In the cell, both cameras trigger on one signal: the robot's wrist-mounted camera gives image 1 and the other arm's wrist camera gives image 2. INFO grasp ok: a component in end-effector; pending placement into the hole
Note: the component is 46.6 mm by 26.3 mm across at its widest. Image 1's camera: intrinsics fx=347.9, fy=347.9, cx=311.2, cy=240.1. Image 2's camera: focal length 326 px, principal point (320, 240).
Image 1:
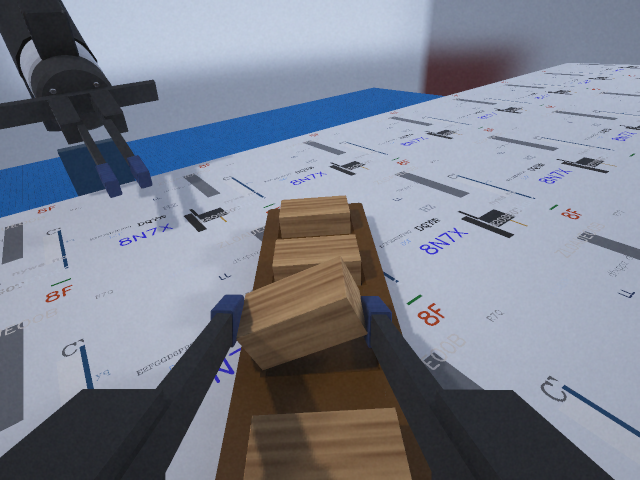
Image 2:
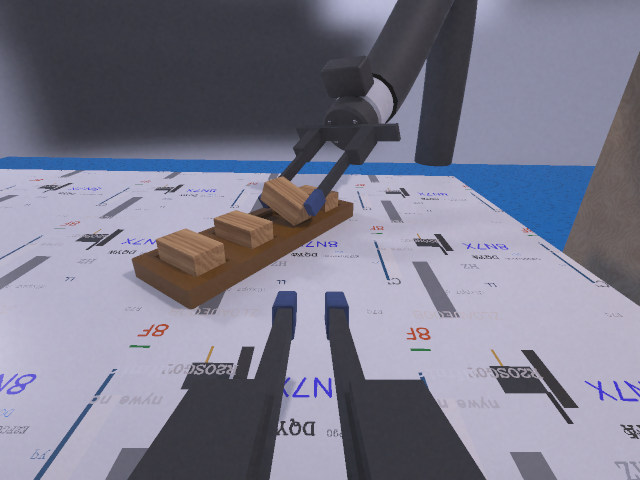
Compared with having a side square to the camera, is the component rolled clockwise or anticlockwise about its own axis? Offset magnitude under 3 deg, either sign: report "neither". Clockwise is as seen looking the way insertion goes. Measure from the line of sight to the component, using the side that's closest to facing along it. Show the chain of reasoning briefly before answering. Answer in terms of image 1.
Across its lower end, its midline runs from (266, 345) to (363, 310)
Square to the camera, that would run from (268, 361) to (356, 297)
So it's rolled about 24° clockwise
Answer: clockwise
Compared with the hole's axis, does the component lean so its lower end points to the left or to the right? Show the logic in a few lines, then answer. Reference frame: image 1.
Lower end at (313, 328)
20 mm back along its center line: (291, 297)
If it were straight, that would be at (309, 293)
The difference has a component of 18.6 px to the left
At about 2.49 px/mm, that's 18.6 / 2.49 = 7.5 mm
Its back end leans asin(7.5 / 20) = 22° that way, so its lower end points to the right
Answer: right
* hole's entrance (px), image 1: (321, 343)
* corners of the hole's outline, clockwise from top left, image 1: (270, 324), (369, 318), (380, 366), (264, 373)
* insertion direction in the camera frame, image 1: [0.07, 0.84, 0.53]
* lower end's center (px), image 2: (285, 208)
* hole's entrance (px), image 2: (283, 217)
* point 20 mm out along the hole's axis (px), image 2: (283, 198)
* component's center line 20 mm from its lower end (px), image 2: (290, 192)
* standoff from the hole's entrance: 9.7 mm
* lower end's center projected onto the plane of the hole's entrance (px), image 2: (285, 217)
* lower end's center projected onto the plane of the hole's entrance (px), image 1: (314, 344)
